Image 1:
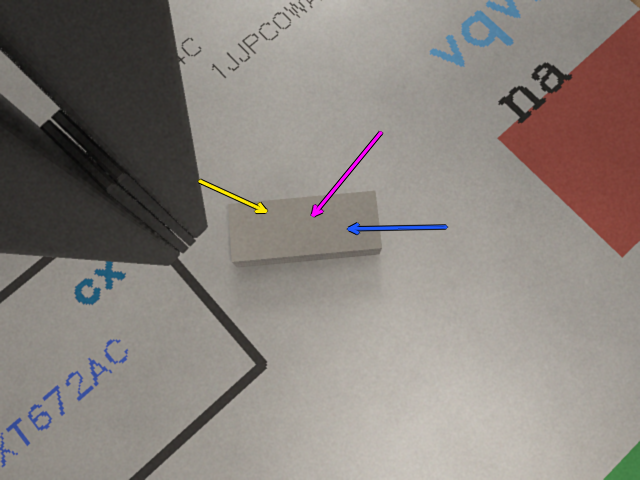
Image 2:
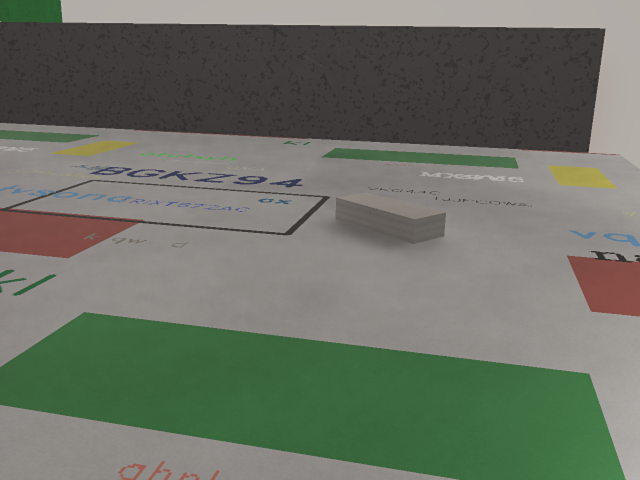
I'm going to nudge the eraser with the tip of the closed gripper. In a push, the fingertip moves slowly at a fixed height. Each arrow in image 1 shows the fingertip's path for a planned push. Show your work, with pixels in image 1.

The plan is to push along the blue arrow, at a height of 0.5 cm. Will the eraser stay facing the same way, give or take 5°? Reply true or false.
Center of mass: [305, 229]
Path: [445, 227] to [349, 228]
The line of the push goes through the center of mass.
That leaves almost no lever to turn it.
Answer: true
